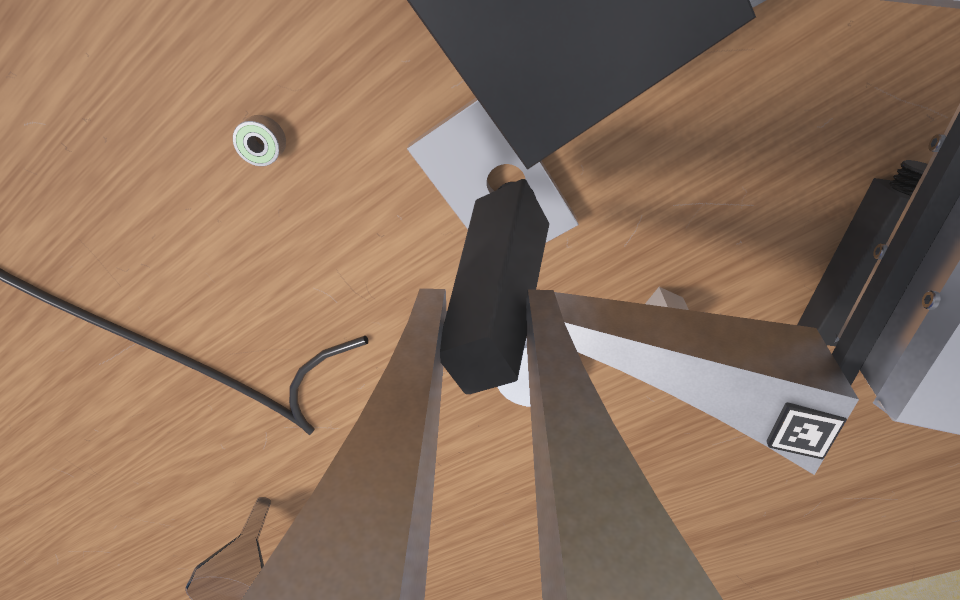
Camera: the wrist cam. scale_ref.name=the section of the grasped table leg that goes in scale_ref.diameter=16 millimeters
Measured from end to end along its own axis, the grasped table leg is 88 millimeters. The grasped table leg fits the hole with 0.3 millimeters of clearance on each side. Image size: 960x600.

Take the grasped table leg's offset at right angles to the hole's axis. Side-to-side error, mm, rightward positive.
3.4 mm
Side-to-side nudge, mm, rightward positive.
-3.4 mm
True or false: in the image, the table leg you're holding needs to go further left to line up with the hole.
True
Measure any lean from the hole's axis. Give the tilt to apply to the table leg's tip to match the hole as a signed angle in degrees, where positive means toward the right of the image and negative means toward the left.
-7°
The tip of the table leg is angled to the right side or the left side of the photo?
It is angled to the right side.
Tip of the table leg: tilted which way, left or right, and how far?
7° to the right
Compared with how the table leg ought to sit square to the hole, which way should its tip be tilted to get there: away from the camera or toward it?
Away from the camera
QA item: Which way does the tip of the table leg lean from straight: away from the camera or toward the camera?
The tip leans 2° toward the camera.
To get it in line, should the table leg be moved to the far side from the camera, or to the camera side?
To the far side from the camera, 6.1 mm.
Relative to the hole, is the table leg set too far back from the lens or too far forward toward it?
Too far forward toward the lens, 6.1 mm.
